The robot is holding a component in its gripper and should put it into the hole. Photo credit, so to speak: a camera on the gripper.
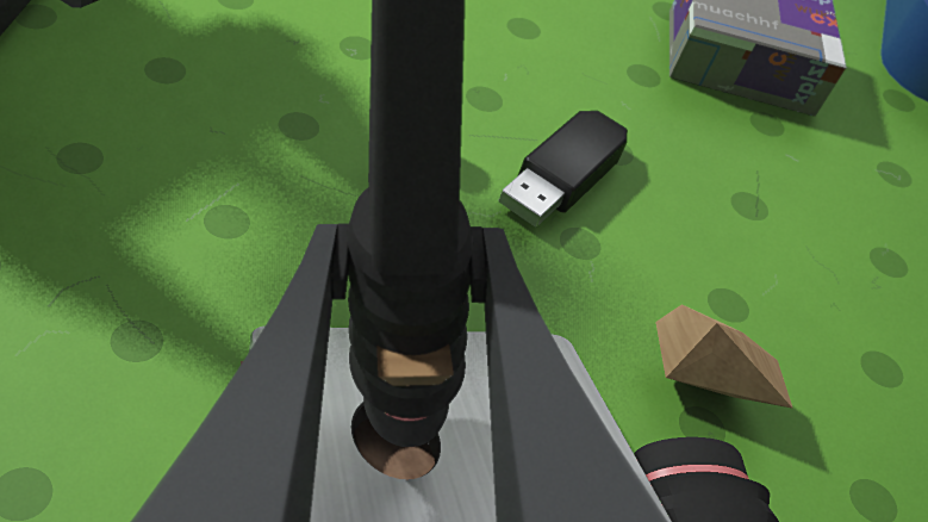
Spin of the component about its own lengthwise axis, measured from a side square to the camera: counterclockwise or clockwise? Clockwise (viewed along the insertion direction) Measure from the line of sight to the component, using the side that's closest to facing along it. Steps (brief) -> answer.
Across its tip, its midline runs from (365, 402) to (446, 400)
Square to the camera, that would run from (365, 400) to (446, 402)
So it's rolled about 4° counterclockwise
Final answer: Counterclockwise

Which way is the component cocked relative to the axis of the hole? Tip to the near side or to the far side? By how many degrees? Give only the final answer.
8 degrees to the far side

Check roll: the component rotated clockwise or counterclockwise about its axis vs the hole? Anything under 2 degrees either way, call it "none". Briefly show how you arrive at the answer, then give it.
Across its tip, its midline runs from (365, 402) to (446, 400)
Matched to the hole, that would run from (366, 405) to (445, 397)
So it's rolled about 6° clockwise
Final answer: Clockwise

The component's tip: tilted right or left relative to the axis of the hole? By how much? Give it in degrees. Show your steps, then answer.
Tip at (406, 401)
50 mm back along its center line: (412, 146)
If it were straight, that would be at (450, 132)
The difference has a component of 35.1 px left
At about 6.63 px/mm, that's 35.1 / 6.63 = 5.3 mm
Its rear end leans asin(5.3 / 50) = 6° that way, so its tip points right
Final answer: 6 degrees right

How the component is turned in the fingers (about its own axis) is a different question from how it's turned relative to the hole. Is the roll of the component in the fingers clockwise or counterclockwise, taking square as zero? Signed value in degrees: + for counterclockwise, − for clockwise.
4

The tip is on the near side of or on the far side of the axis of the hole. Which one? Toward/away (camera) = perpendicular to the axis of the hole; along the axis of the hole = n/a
Near side
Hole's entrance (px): (395, 434)
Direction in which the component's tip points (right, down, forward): [-0.02, 0.85, 0.53]
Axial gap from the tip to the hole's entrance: 9.1 mm
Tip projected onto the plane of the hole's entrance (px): (399, 444)
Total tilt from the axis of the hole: 10 degrees
